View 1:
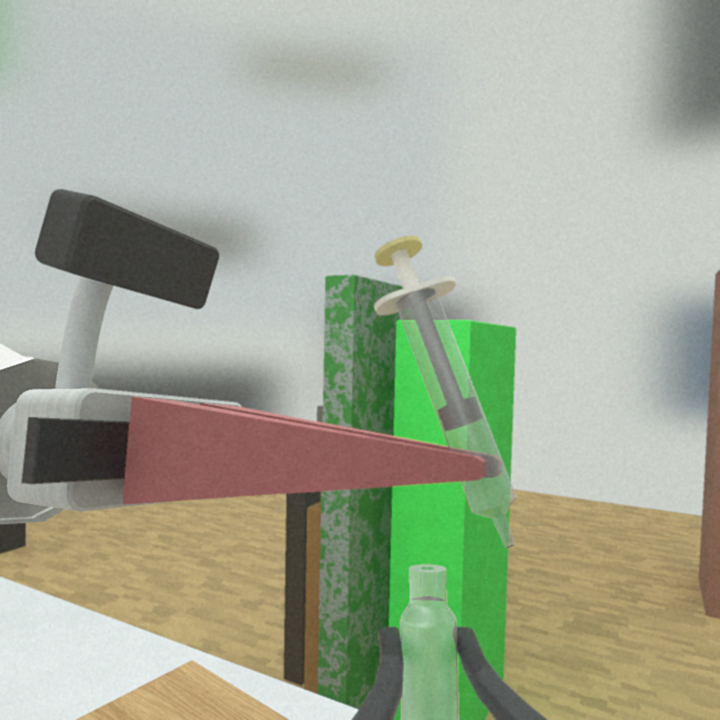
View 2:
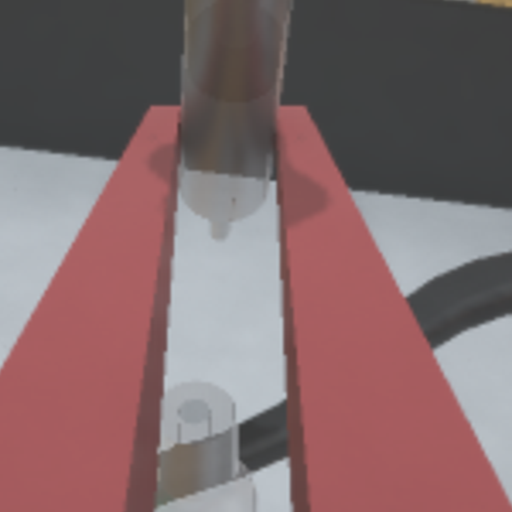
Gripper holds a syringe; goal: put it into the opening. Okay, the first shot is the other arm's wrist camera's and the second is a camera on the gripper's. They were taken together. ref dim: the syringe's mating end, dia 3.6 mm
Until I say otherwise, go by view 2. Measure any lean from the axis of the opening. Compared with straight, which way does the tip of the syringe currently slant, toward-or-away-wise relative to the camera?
Away from the camera
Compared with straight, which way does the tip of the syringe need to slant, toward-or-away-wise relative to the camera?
Toward the camera
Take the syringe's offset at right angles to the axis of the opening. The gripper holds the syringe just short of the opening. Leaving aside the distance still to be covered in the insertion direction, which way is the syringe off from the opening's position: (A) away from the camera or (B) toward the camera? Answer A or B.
A
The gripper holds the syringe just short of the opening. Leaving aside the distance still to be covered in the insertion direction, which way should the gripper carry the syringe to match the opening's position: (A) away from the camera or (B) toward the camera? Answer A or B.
B
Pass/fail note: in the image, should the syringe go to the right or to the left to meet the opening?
To the left
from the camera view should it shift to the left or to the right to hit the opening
to the left
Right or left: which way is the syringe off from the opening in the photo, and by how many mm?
Right, 3.6 mm
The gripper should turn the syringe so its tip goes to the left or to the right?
So the tip goes to the right.
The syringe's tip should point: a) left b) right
b
